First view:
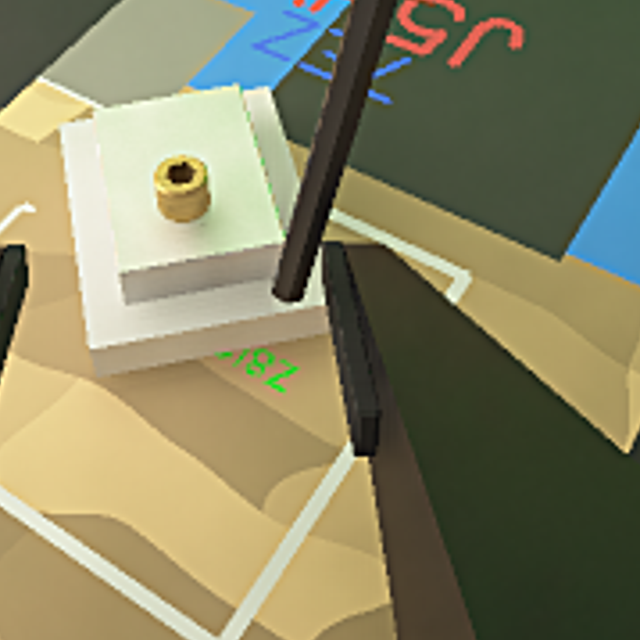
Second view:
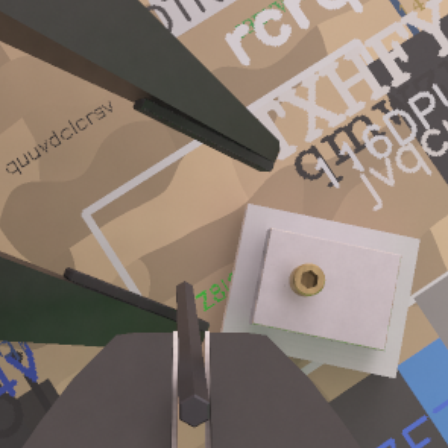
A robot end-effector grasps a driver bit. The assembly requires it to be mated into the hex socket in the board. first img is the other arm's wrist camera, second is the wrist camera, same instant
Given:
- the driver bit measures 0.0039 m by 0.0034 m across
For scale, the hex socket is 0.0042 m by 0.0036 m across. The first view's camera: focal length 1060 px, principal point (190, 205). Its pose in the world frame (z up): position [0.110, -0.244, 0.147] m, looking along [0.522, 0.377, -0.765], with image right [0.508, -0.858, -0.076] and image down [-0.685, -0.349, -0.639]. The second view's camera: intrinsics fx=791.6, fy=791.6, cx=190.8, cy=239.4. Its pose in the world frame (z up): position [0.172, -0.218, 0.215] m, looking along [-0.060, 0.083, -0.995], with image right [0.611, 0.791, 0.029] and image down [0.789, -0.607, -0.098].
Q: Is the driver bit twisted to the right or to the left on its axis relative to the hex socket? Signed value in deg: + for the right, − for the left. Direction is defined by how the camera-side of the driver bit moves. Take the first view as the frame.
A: 12
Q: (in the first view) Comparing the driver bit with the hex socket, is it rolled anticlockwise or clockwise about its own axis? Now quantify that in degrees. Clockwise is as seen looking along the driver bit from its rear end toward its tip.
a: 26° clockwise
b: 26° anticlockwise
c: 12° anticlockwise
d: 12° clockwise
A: c
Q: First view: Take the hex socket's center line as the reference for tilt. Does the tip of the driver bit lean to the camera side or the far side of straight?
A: It leans to the camera side, by 4°.
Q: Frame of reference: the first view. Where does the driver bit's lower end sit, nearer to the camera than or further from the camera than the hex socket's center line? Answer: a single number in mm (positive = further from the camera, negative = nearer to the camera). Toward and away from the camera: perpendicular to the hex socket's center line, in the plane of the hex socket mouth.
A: -24.8
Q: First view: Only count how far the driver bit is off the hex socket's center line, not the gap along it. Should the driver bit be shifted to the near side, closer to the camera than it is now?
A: No
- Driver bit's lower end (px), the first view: (287, 292)
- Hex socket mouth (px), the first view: (180, 173)
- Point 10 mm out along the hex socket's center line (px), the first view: (173, 119)
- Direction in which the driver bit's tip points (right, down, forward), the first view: [-0.12, 0.69, 0.71]
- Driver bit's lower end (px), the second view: (184, 290)
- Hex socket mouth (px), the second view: (309, 279)
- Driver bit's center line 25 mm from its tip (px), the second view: (186, 315)
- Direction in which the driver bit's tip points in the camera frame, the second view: [-0.02, -0.12, 0.99]
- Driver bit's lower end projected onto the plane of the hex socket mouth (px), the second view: (183, 291)
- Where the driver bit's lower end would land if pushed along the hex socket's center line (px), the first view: (287, 328)
